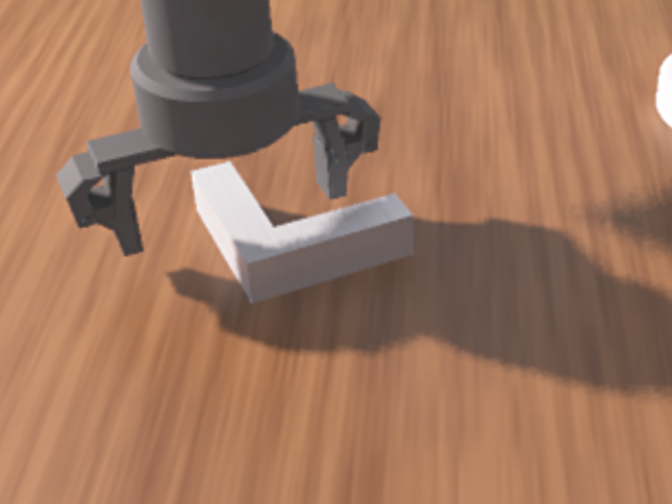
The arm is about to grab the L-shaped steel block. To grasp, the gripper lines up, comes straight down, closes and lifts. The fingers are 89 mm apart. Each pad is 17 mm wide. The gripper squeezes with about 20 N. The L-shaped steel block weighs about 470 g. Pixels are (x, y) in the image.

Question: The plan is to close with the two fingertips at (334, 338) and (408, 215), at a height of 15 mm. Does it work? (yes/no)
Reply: no
